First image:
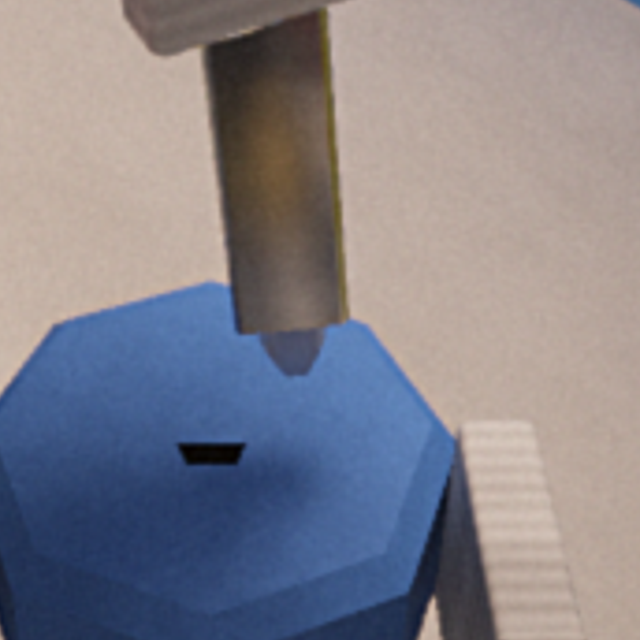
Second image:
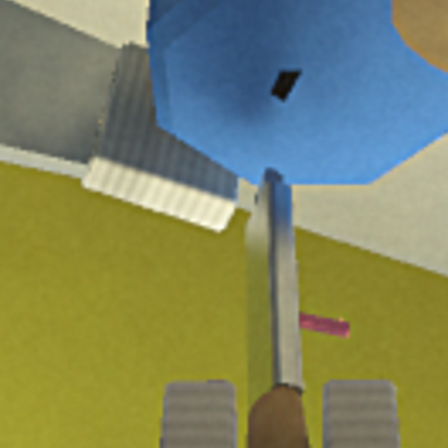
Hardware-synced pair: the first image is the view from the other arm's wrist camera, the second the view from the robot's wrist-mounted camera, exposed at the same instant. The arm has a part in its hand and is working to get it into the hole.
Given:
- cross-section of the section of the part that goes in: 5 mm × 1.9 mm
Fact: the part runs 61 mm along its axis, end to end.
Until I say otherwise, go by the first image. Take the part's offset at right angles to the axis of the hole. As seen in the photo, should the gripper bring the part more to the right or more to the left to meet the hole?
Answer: It should bring it more to the left.
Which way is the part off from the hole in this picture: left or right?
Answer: right
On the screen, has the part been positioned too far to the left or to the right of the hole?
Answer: It has been positioned too far to the right.
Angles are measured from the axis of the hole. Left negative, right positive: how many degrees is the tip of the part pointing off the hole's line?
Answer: 6°
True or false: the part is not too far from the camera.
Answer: False
